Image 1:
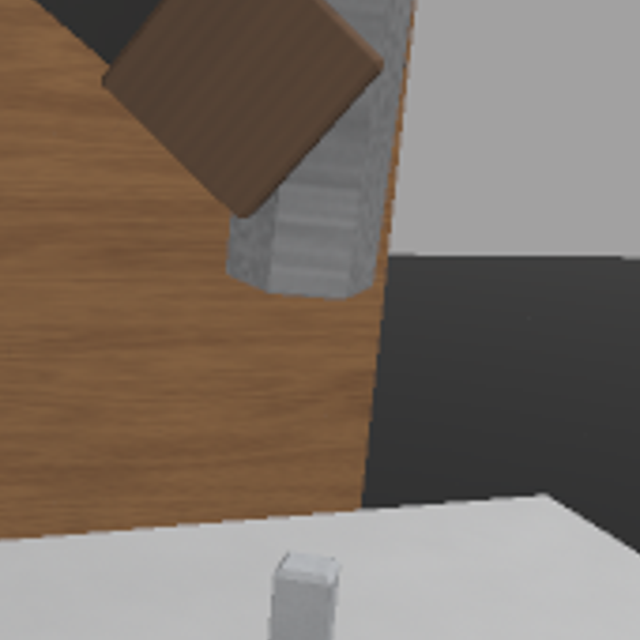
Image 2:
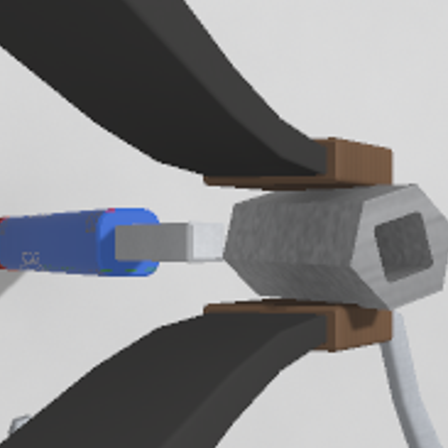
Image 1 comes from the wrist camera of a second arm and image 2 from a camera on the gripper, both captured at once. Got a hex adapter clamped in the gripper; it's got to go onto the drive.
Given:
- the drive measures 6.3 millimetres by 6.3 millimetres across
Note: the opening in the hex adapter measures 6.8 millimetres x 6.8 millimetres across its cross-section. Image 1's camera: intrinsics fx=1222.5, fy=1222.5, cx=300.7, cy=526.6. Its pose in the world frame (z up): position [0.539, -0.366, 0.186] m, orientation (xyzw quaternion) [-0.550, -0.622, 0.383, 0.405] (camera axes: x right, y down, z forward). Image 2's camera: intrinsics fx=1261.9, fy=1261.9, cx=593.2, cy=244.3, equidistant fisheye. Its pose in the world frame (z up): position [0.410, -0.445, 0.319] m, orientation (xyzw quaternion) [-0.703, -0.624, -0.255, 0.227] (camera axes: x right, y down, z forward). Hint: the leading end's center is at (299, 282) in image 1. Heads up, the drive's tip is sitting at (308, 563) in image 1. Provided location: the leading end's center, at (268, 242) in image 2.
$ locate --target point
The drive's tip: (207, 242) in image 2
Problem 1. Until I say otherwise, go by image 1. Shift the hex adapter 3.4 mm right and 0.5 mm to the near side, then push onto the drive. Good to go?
No. Twist the hex adapter 17.0° clockwise, as seen from its back end. Then make that move, and push it straight on.
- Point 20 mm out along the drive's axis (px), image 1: (325, 383)
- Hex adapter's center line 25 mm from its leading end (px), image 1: (331, 9)
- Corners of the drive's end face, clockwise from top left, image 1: (288, 550), (336, 557), (328, 576), (279, 568)
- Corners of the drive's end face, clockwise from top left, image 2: (192, 225), (223, 225), (223, 259), (192, 259)
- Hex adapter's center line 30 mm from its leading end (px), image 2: (386, 246)
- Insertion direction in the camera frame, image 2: [-0.64, 0.00, 0.77]
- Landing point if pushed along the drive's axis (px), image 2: (187, 242)
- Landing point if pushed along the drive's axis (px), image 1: (276, 558)

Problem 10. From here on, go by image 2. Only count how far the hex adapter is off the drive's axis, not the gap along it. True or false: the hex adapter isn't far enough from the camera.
True
